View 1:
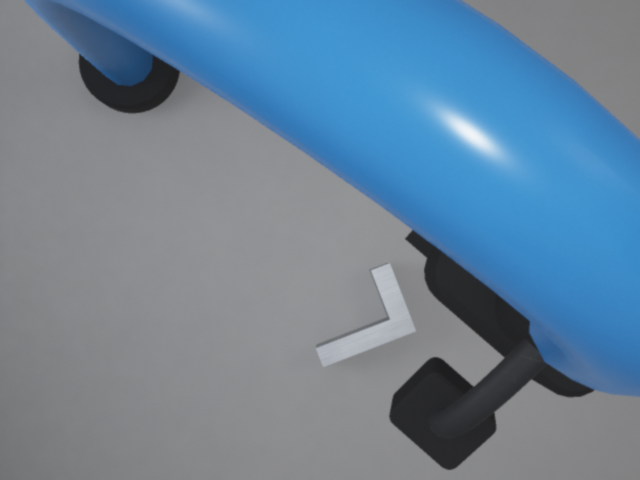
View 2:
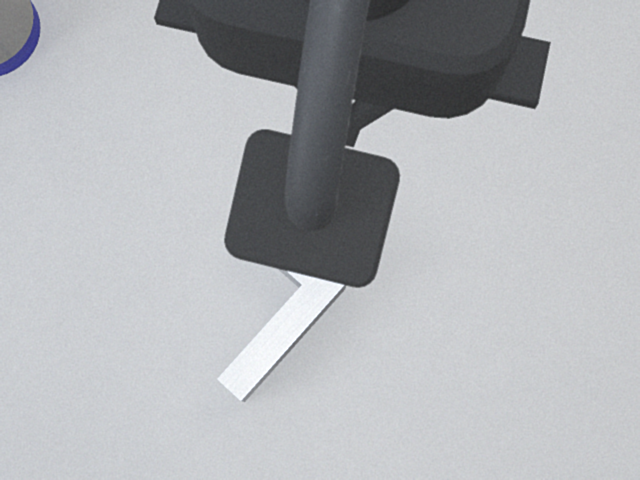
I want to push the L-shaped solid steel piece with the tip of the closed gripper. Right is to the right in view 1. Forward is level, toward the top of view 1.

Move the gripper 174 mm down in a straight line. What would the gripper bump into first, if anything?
The table
